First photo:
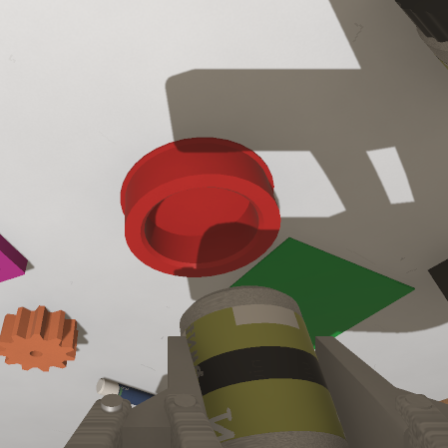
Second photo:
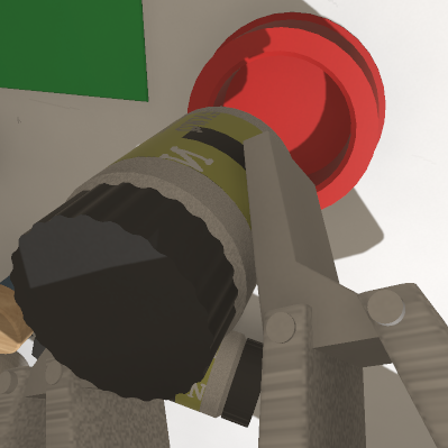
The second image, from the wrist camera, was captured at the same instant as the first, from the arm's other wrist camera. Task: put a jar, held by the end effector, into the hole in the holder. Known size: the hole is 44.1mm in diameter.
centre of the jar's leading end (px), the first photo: (237, 314)
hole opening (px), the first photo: (201, 231)
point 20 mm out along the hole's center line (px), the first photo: (209, 276)
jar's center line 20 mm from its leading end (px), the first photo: (252, 380)
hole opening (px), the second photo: (277, 132)
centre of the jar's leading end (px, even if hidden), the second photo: (225, 178)
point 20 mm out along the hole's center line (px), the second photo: (263, 154)
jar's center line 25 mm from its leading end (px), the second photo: (188, 221)
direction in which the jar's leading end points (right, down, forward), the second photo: [0.34, -0.49, 0.80]
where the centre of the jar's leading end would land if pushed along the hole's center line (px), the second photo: (254, 136)
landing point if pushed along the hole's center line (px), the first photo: (220, 233)

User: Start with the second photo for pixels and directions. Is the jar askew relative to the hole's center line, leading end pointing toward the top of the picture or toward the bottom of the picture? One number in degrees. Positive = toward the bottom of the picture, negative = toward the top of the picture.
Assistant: 1

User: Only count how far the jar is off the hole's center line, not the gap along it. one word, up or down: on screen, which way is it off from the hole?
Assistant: down

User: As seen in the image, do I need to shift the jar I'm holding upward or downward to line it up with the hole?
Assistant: upward

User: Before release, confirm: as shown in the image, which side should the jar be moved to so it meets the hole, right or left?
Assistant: Right

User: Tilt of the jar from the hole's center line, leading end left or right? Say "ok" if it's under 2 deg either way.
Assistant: right

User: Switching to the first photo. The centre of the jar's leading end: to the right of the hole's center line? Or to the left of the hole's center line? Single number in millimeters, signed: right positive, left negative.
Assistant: 6.8

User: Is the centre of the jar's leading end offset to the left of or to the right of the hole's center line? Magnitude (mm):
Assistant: 6.8 mm right
